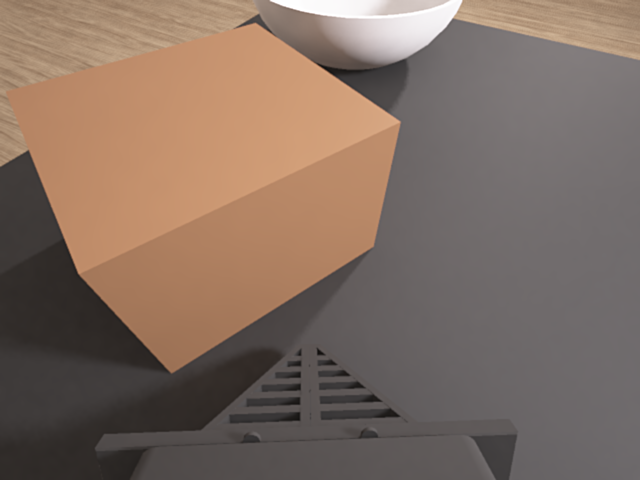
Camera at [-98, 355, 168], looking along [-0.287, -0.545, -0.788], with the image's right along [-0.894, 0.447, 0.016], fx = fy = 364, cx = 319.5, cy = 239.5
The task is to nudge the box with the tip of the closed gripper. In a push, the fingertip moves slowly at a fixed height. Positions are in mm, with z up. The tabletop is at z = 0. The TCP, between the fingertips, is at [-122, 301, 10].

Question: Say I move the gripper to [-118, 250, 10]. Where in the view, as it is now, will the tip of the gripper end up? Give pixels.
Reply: [259, 271]

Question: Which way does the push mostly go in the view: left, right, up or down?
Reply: up

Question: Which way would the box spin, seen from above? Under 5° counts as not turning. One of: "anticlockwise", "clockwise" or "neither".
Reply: neither

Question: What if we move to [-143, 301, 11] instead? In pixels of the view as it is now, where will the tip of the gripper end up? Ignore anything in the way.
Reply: [350, 335]

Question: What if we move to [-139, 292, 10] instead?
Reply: [332, 324]

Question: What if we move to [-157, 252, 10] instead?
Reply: [328, 248]
